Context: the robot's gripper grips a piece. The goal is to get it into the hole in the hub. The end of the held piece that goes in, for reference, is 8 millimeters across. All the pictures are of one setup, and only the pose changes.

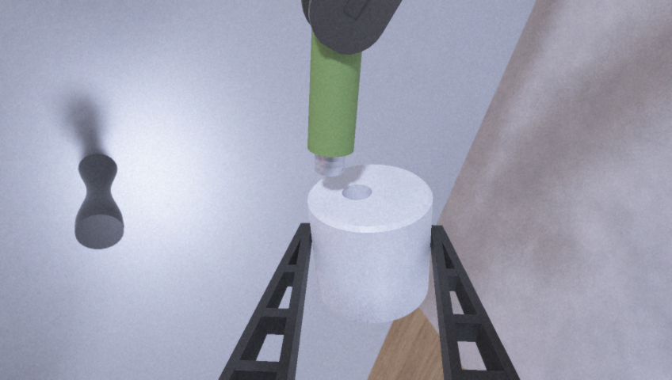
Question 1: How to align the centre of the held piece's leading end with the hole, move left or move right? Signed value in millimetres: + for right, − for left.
+7.1
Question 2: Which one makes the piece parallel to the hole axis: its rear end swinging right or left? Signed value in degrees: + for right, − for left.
-7.4
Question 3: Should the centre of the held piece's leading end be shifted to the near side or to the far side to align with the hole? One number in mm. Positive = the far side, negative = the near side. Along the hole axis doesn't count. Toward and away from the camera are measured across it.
+0.5
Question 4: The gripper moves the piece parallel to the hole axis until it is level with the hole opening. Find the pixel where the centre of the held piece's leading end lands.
(331, 194)

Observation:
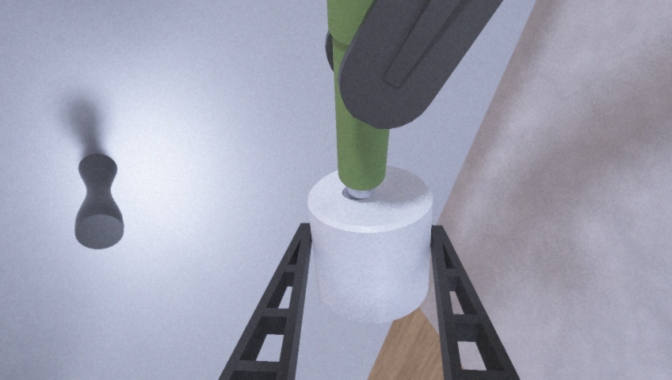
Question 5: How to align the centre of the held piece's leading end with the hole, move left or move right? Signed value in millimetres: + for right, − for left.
-1.2
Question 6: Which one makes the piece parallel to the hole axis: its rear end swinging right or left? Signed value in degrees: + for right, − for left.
-2.2
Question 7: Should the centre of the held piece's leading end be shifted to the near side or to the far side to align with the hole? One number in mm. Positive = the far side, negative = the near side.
+3.1
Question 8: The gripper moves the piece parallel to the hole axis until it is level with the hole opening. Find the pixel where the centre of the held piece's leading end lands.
(361, 197)

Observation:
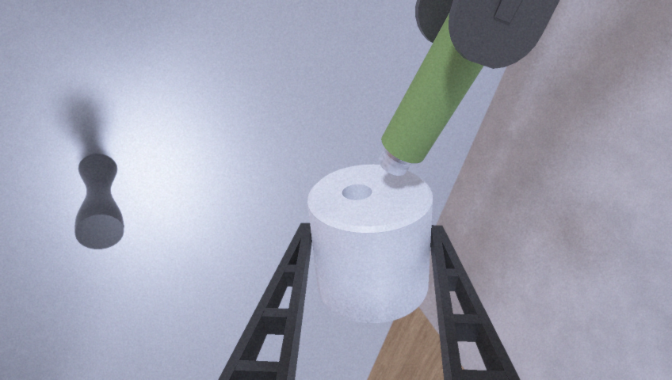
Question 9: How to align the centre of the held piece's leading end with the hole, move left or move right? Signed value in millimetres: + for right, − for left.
-9.6
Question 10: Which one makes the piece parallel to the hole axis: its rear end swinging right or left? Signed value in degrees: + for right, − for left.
-25.6
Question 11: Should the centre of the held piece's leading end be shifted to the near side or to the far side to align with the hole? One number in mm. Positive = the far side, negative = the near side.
+1.0
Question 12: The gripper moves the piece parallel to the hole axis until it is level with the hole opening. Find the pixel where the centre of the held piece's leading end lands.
(392, 192)

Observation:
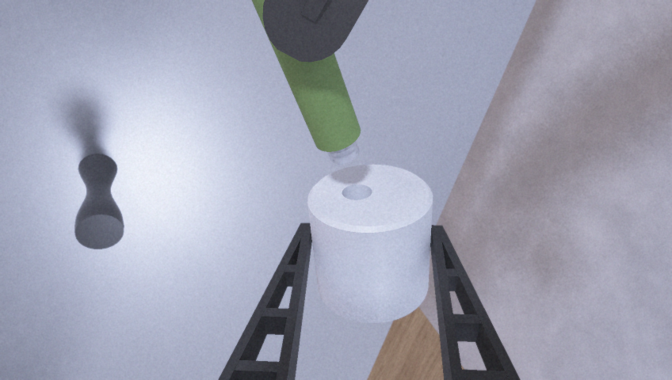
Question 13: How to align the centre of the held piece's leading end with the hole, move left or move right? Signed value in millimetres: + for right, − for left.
+2.6
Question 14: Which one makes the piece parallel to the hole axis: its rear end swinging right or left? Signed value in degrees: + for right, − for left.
+14.3
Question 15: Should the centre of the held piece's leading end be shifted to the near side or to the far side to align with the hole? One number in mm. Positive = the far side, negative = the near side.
+0.3
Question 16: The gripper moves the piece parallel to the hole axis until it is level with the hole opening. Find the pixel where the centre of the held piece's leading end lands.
(347, 193)

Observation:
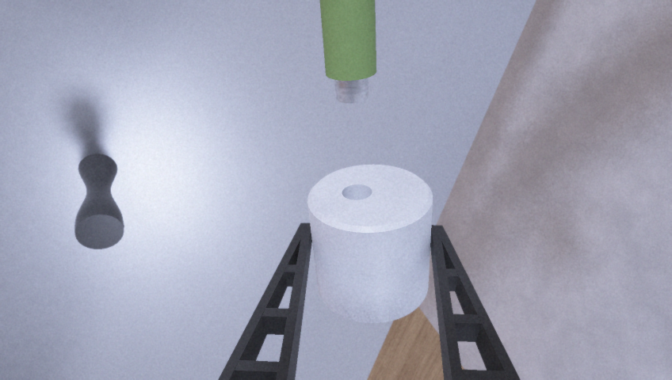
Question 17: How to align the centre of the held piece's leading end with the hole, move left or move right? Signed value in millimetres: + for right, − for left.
0.0
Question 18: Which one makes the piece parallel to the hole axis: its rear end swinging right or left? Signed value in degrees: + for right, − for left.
0.0
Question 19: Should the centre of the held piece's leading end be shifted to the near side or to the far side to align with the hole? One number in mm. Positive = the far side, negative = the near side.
0.0
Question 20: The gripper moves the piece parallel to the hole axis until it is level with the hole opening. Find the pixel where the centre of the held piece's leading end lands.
(357, 192)

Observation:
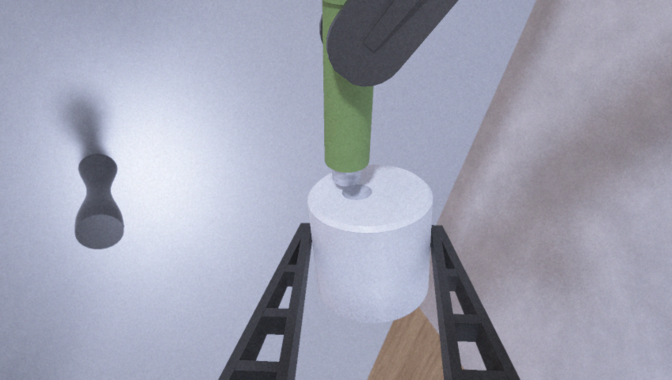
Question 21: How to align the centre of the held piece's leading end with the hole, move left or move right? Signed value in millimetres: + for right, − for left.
+2.7
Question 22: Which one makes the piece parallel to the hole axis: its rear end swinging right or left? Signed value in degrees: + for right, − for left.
-4.0
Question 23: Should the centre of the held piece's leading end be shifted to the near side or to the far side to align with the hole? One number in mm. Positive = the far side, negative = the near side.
-3.1
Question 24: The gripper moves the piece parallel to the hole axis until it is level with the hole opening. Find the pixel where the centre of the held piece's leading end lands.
(347, 186)

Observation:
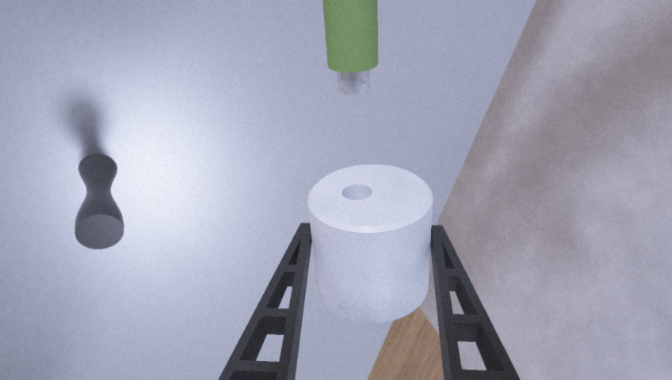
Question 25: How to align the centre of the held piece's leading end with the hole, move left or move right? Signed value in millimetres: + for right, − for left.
-0.5
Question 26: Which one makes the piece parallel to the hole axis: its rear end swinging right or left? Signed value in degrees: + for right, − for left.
-0.2
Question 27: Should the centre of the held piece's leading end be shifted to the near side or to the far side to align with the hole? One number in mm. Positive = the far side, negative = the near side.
-2.1
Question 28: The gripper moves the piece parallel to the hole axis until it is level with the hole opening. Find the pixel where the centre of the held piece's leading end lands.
(358, 188)

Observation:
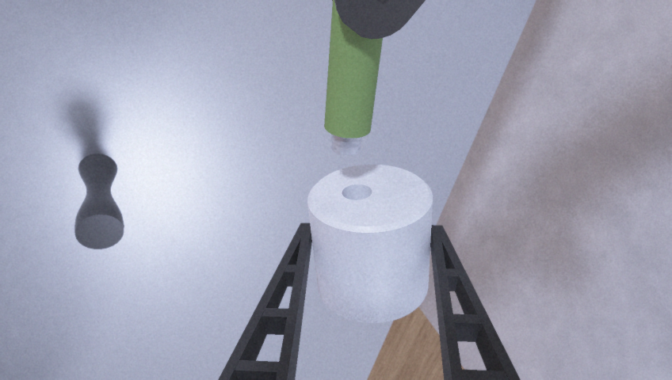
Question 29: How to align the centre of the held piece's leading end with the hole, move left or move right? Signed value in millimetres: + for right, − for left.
+2.5
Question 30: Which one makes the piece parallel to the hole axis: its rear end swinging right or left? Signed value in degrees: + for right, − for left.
-8.1
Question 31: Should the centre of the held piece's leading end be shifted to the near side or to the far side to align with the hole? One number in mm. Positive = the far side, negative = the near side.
-2.6
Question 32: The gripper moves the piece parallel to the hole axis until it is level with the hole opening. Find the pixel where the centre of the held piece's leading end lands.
(347, 187)
